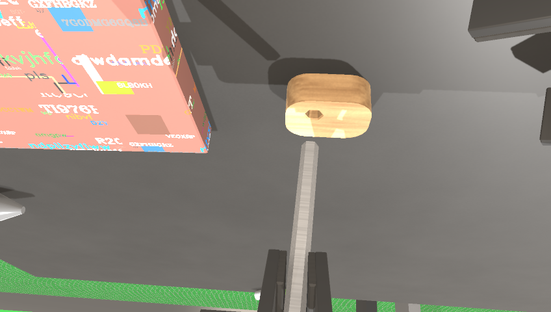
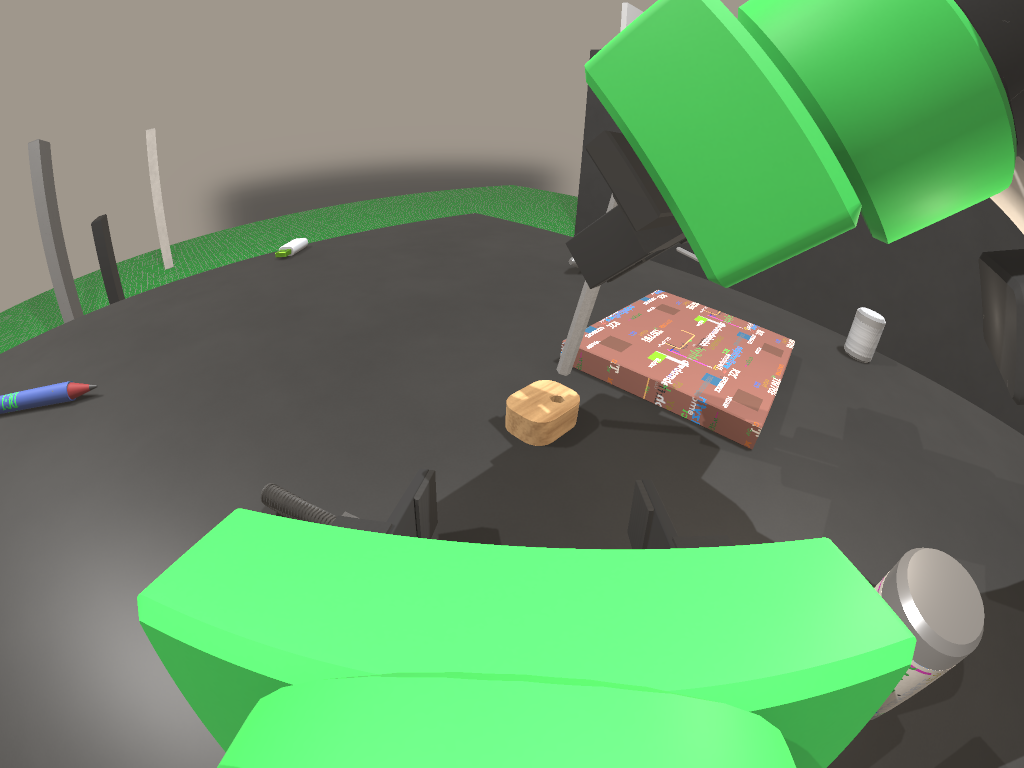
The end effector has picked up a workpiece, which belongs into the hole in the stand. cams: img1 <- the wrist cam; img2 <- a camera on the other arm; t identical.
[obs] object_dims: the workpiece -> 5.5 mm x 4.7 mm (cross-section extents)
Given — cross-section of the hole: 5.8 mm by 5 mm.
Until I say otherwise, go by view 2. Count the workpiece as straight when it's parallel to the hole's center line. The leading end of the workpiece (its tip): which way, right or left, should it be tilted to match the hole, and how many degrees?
Right, 10°
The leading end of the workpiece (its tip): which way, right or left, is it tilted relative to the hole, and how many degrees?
Left, 10°
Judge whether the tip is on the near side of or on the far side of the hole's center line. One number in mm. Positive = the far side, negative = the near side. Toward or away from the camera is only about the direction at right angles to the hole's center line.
0.5
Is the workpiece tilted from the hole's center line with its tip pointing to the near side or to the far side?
far side
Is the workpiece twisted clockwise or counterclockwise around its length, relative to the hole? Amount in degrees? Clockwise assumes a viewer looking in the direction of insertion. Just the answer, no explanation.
1° counterclockwise
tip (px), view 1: (310, 145)
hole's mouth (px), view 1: (313, 115)
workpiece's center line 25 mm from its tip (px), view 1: (303, 213)
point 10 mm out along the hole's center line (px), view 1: (312, 141)
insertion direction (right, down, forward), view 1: [0.07, -0.88, 0.47]
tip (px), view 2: (563, 372)
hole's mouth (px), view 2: (557, 398)
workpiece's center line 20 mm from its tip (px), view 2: (578, 327)
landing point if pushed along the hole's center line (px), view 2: (559, 397)
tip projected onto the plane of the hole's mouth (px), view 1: (311, 114)
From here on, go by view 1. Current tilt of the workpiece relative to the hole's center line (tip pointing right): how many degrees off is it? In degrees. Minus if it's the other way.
3
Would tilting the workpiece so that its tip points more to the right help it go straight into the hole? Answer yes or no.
no
